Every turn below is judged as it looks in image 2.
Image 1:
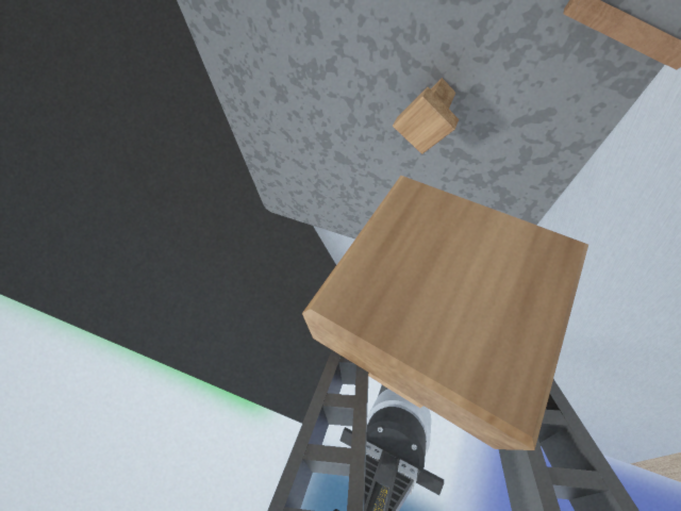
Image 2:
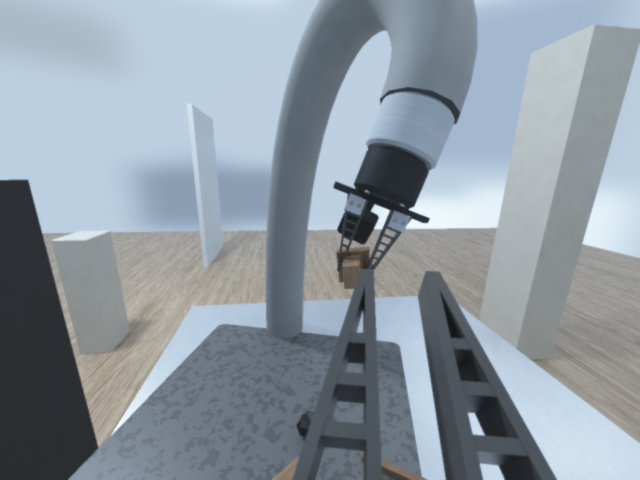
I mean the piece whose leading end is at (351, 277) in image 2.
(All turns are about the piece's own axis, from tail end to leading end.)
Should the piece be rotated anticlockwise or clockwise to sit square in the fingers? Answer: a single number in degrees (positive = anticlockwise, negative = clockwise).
-27
